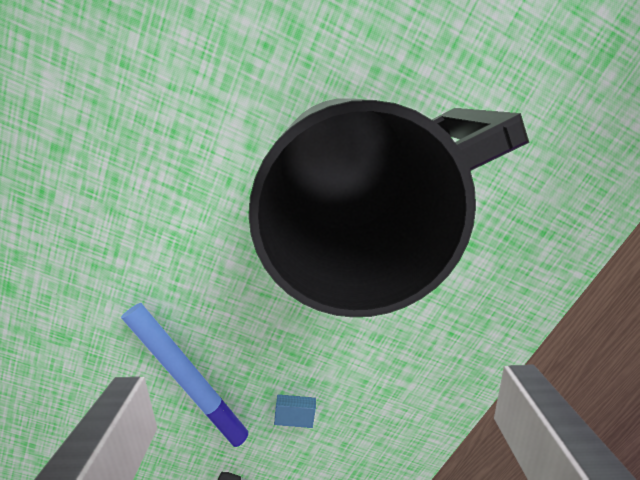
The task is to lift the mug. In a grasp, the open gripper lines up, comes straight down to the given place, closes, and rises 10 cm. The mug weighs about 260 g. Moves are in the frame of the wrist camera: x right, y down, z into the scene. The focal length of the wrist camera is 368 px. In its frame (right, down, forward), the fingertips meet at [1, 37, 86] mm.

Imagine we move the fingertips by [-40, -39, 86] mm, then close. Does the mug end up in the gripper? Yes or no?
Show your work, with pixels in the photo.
Open fingertips: [149, 238] and [323, 233]
Their height above the table: 72 mm
Way in: clear.
The fingers overlap it by 32 mm from their tips.
Width at the pads: 5 mm
Once gripped, the pads press on it head-on.
Weight: about 260 g
Center of mass: [359, 179], 46 mm horizontally from the middle of where it's gripped
The pads can hold that.
Answer: Yes

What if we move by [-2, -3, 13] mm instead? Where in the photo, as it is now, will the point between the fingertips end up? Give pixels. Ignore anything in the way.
[316, 365]
